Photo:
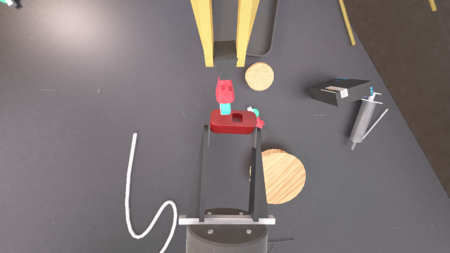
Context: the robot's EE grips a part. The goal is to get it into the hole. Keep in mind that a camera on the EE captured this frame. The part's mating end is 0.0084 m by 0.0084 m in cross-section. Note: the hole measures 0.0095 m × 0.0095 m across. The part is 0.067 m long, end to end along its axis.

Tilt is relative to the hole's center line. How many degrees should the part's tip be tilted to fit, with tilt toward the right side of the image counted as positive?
-7°
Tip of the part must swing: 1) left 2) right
1
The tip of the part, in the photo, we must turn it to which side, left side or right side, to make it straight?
left
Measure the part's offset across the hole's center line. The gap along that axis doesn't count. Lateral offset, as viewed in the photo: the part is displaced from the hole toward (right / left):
Left
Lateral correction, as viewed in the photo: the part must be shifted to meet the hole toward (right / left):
Right
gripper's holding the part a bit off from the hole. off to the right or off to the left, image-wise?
to the left
